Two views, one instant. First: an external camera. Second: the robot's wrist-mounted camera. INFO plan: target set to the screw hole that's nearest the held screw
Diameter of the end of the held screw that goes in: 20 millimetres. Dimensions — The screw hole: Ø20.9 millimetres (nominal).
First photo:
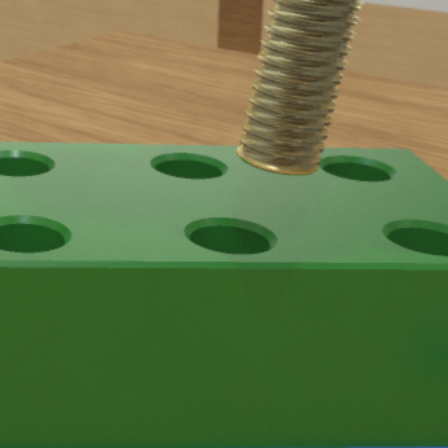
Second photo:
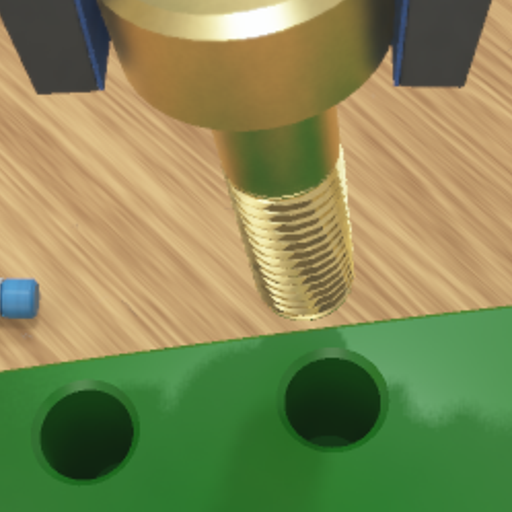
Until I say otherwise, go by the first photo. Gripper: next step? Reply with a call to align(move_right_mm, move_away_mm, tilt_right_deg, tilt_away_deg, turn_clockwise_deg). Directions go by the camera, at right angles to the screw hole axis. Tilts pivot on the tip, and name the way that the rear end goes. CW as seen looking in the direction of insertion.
align(-8.4, 14.3, -5, -1, 0)
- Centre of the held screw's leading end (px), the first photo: (276, 161)
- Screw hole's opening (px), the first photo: (230, 235)
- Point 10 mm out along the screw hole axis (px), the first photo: (235, 199)
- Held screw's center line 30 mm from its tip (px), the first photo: (309, 31)
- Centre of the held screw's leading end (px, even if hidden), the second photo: (305, 278)
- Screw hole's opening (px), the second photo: (332, 399)
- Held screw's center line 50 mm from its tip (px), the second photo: (276, 130)
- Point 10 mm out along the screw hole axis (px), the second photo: (333, 381)
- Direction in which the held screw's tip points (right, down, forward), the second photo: [0.08, 0.33, 0.94]
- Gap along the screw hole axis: 0.026 m
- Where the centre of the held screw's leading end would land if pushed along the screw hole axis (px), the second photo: (305, 333)
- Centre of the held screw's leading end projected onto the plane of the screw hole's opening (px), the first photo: (260, 261)

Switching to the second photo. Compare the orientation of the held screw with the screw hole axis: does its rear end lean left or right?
Left
